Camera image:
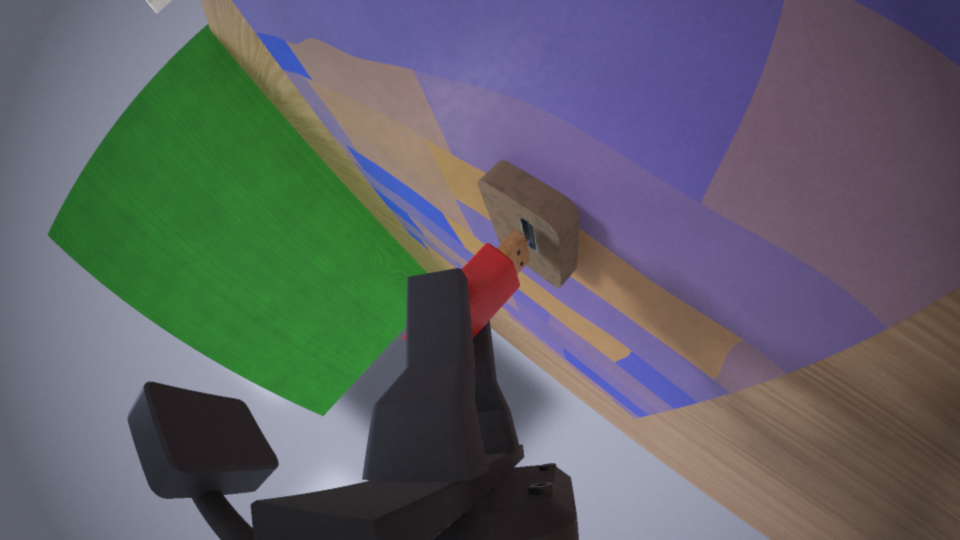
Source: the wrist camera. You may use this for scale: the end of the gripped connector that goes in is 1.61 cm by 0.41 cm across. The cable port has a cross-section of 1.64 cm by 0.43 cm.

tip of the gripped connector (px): x=523, y=245
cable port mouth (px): x=528, y=235
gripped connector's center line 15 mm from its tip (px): x=487, y=284
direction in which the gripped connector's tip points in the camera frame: [0.67, -0.72, 0.16]
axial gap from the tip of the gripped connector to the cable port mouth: 3.5 mm
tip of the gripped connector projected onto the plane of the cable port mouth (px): x=531, y=236
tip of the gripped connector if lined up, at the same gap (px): x=521, y=243
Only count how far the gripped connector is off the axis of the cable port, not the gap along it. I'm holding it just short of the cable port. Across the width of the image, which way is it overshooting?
To the right.
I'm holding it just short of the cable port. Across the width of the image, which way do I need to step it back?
To the left.
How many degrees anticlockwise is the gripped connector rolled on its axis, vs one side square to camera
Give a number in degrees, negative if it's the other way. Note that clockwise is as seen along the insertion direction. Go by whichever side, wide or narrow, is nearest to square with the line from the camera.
23
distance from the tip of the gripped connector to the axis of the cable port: 0.9 mm
